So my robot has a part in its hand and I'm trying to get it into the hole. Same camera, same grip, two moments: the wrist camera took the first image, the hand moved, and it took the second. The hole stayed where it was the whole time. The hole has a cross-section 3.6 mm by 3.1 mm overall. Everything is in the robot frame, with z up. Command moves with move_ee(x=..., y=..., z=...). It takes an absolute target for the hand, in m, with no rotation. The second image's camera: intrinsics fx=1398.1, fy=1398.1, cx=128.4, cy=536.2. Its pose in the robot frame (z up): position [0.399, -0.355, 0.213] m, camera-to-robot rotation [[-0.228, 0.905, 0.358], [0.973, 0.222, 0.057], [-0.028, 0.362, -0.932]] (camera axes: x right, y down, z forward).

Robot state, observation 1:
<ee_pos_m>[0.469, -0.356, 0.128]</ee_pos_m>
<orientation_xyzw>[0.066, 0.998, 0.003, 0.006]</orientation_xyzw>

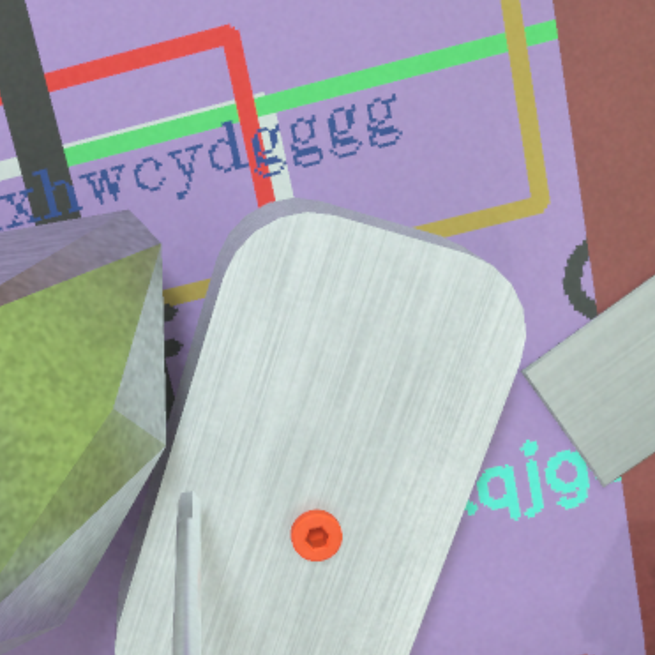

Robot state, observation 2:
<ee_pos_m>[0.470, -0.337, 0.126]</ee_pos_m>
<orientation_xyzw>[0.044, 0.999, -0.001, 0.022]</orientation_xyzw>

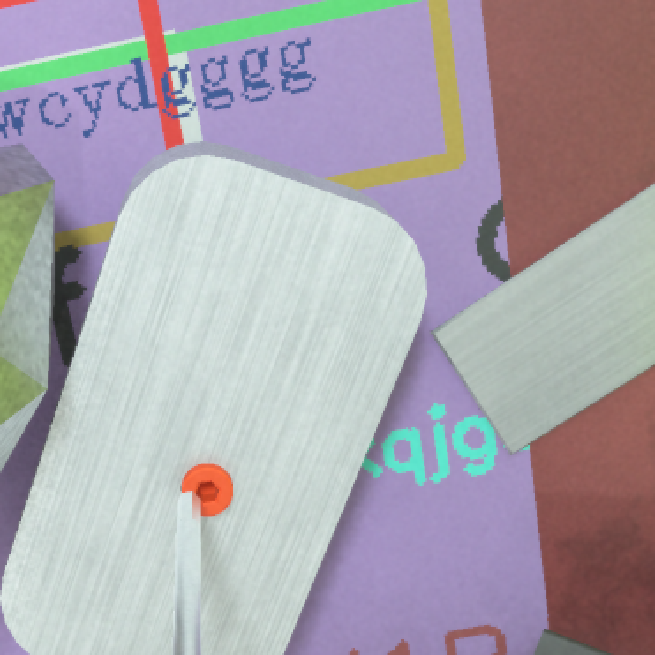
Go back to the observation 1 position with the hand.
move_ee(x=0.469, y=-0.356, z=0.128)

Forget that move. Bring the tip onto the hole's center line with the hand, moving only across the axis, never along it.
move_ee(x=0.470, y=-0.334, z=0.126)
